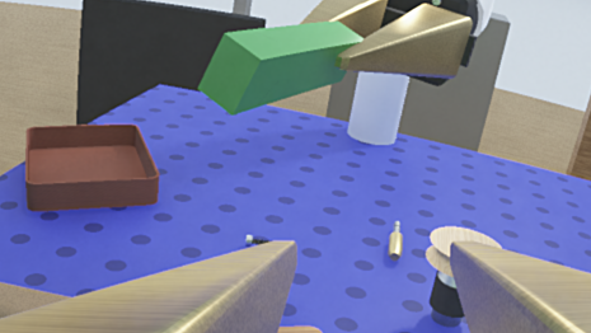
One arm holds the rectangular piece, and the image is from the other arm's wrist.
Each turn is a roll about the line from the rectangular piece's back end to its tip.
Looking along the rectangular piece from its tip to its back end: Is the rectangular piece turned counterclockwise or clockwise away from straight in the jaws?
Clockwise
